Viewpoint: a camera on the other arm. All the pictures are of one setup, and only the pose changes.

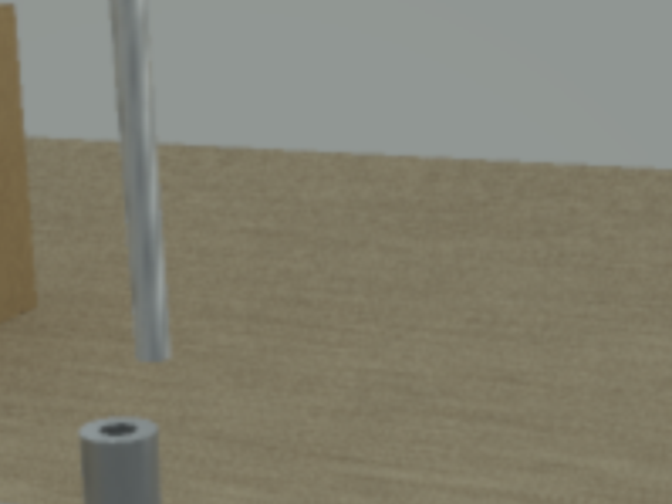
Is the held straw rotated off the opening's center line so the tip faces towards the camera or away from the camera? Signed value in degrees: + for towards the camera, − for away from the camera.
0.6
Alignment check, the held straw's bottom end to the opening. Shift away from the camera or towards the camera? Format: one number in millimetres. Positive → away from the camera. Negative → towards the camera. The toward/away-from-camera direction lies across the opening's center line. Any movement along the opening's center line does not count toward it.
1.3
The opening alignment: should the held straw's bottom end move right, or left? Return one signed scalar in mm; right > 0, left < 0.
-5.3
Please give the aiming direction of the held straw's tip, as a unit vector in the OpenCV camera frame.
[0.06, 0.93, 0.36]

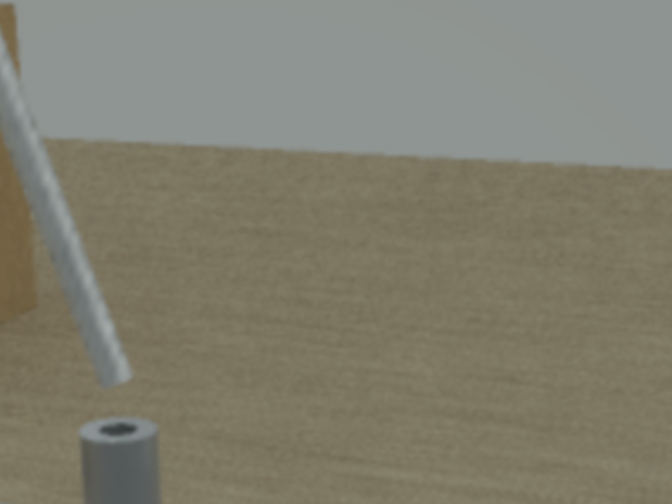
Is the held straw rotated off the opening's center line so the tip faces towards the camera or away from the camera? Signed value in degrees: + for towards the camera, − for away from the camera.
8.9
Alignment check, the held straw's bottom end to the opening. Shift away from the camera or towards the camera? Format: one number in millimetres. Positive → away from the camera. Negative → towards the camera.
-1.2
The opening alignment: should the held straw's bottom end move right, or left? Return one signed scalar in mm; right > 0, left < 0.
-0.2
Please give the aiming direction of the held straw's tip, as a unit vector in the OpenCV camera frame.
[0.35, 0.91, 0.22]
